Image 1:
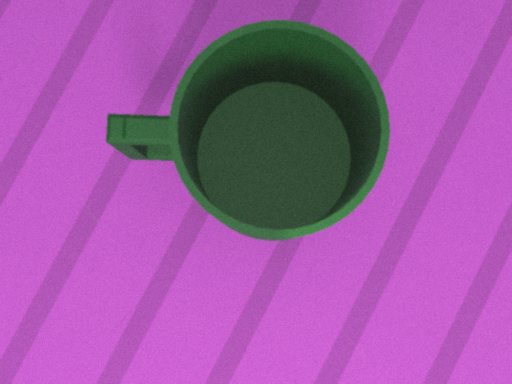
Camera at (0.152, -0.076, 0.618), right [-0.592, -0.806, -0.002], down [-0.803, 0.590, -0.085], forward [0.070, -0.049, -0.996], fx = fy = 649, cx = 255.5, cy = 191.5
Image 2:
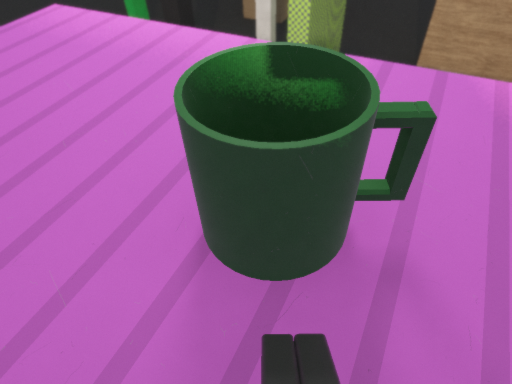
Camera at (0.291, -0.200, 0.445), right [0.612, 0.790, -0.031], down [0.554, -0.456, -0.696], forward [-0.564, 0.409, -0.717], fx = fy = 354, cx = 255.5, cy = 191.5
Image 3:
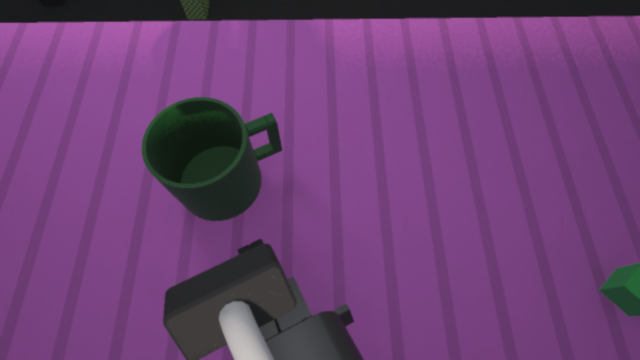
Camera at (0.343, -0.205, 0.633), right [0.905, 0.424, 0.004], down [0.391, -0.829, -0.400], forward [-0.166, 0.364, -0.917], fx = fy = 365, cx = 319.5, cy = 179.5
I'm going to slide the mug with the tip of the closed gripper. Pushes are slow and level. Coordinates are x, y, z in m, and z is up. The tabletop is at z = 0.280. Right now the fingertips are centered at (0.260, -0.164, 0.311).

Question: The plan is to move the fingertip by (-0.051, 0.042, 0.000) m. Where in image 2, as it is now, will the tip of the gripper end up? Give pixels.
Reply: (287, 215)

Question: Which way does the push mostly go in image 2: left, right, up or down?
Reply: up

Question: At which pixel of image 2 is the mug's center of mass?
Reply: (285, 172)

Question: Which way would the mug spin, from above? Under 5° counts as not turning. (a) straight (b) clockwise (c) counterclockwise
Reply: a

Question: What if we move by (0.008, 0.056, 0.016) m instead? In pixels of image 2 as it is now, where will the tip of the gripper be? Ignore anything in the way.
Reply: (418, 262)

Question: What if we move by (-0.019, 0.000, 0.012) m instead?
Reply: (259, 300)

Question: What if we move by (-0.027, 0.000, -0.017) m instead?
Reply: (250, 319)
